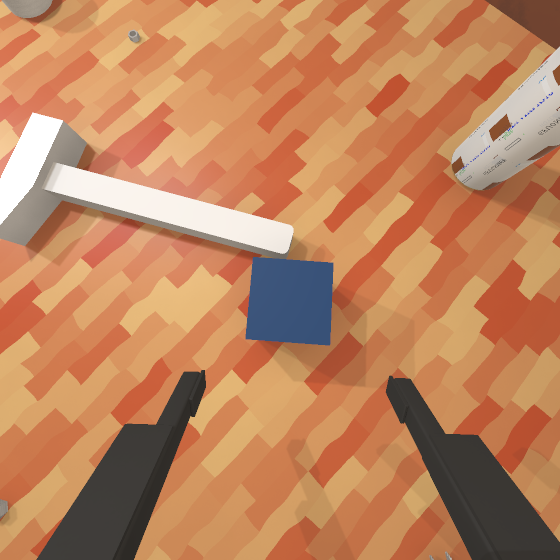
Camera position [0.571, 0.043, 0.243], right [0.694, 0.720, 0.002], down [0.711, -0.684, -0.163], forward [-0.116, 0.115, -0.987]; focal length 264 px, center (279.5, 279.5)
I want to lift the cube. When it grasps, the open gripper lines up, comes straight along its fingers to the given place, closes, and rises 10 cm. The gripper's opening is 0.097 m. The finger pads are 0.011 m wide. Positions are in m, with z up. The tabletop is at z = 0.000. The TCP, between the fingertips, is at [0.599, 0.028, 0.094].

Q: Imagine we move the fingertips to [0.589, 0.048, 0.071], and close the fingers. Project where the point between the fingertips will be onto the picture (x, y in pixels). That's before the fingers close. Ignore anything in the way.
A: [304, 338]

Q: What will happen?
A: The fingers miss it, and close on air.

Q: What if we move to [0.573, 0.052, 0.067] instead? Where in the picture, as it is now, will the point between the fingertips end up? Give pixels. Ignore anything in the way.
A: [292, 316]

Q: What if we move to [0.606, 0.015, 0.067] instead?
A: [287, 395]

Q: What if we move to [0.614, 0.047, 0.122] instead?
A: [355, 388]

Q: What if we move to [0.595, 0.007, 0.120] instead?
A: [258, 424]
